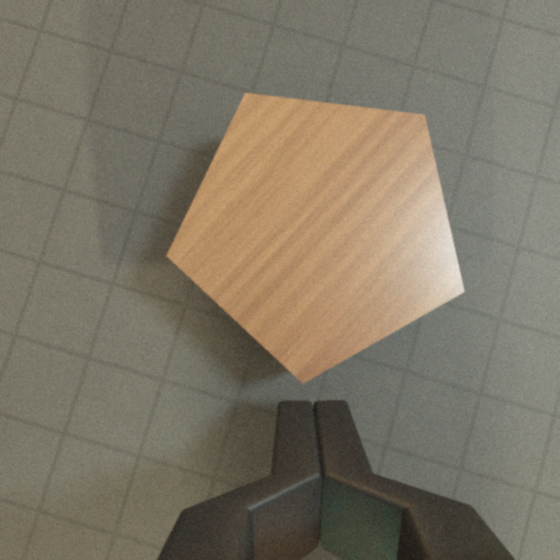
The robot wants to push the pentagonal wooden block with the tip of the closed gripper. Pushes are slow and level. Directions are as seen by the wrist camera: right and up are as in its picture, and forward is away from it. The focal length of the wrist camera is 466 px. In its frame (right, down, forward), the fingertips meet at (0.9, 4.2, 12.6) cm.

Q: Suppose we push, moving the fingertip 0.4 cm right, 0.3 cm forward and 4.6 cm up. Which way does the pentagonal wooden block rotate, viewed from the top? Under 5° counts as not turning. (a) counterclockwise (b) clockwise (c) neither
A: c

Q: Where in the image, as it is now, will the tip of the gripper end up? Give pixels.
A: (324, 266)

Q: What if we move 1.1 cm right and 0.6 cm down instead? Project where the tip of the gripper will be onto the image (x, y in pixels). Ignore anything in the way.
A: (352, 457)

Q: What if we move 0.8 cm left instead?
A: (281, 435)

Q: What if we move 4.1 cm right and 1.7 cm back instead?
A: (489, 458)
